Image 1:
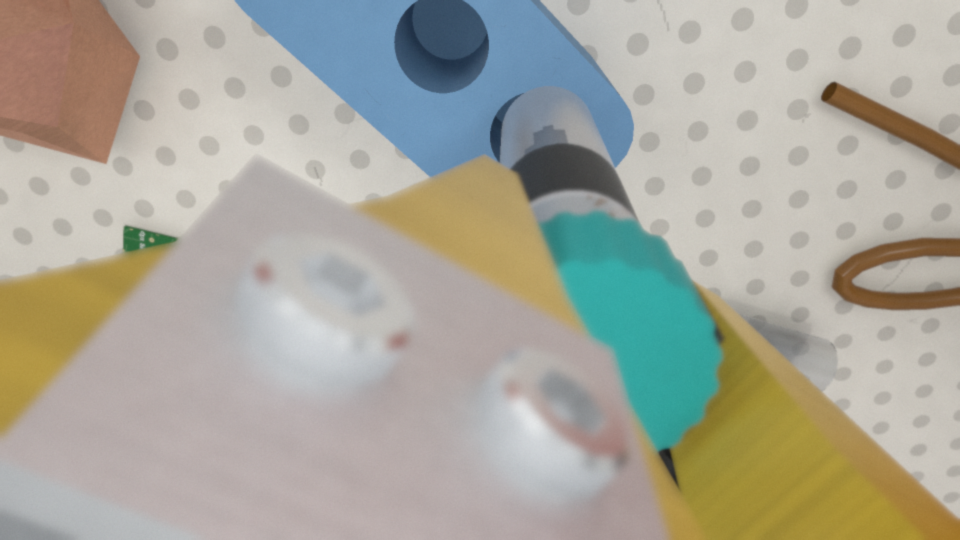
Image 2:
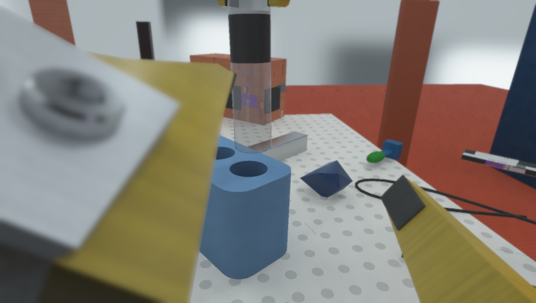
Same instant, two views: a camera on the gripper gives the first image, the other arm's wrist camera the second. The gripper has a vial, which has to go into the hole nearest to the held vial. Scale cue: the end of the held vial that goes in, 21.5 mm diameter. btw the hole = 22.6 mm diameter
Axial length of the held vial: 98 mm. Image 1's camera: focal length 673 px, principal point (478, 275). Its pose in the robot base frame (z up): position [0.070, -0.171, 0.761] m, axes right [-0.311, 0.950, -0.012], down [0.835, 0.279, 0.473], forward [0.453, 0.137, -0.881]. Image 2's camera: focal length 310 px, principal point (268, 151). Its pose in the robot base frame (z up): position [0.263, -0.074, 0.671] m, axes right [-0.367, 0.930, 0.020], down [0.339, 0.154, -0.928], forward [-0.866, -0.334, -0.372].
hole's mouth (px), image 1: (534, 136)
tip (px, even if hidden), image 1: (547, 131)
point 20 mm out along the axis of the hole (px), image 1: (539, 161)
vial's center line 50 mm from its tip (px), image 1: (561, 208)
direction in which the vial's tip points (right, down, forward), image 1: [0.04, -0.45, 0.89]
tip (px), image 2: (253, 147)
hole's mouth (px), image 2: (248, 168)
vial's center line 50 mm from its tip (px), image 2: (250, 59)
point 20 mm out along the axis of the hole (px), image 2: (248, 136)
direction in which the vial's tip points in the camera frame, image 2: [0.01, 0.94, 0.35]
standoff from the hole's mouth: 11.4 mm
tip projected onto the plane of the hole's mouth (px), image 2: (253, 165)
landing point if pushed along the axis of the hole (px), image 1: (543, 118)
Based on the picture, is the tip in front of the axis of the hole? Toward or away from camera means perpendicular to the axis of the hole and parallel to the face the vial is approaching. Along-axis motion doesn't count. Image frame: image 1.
yes
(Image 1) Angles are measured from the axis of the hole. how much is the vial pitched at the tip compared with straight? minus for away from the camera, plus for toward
-2°
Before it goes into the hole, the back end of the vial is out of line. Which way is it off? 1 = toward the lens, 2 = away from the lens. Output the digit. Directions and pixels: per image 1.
1
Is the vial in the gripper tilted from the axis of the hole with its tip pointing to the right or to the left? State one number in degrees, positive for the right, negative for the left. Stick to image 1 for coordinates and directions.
1
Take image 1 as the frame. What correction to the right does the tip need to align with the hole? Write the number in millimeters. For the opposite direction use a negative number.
-3.3
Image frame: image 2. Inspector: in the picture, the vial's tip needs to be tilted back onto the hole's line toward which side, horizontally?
Left
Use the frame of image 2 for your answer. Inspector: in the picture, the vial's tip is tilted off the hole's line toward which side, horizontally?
Right
